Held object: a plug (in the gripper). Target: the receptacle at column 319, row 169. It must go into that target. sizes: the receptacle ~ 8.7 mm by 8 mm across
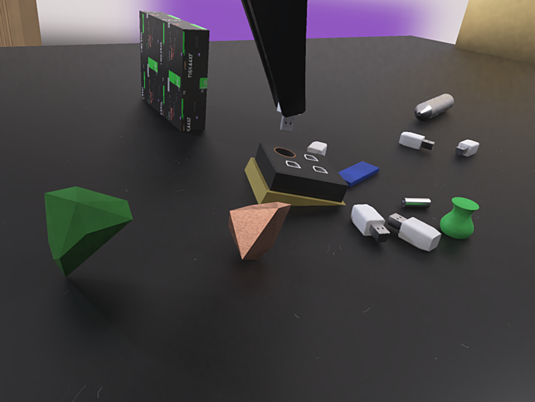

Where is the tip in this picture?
[285, 130]
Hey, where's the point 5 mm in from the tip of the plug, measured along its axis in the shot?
[286, 123]
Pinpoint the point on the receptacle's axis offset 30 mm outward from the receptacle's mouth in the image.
[333, 133]
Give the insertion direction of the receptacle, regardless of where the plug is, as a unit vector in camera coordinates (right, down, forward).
[-0.29, 0.86, 0.42]
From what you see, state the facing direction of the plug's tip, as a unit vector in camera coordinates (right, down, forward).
[-0.17, 0.95, 0.27]
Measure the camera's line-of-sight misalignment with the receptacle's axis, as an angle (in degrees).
71°
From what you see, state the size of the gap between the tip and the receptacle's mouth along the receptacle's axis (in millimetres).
26 mm
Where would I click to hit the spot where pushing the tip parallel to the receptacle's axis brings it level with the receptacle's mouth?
[274, 162]
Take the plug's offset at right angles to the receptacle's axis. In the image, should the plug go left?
No
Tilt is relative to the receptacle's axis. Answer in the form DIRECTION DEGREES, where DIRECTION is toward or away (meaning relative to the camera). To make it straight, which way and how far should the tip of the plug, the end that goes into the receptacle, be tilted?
away 9
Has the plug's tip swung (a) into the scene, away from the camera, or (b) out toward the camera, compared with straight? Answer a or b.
b
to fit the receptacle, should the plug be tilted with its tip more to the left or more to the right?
left
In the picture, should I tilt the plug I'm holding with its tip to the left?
Yes
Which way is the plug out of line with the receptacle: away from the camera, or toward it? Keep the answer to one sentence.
It is out of line toward the camera.
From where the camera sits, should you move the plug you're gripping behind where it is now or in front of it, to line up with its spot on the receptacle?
Behind
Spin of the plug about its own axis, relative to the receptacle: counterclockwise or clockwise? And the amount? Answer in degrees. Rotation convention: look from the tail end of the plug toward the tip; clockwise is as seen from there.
Can't tell exactly from this view: somewhere between 29° clockwise and 13° counterclockwise. I'd look again from closer, or from another side.
